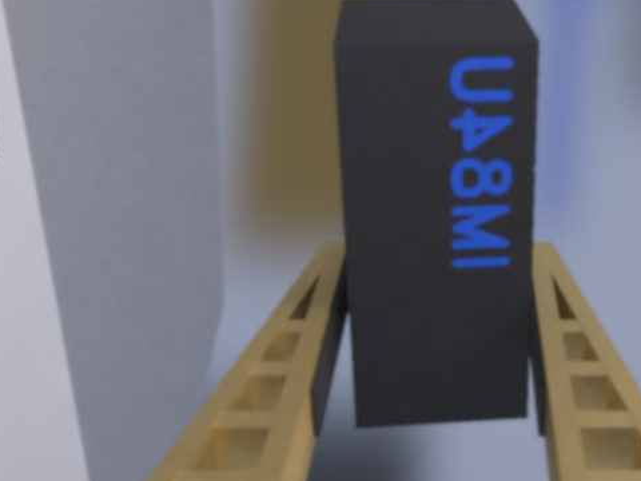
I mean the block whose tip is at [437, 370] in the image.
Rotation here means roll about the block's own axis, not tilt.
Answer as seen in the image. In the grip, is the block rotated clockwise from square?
no

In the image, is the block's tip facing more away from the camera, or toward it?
away
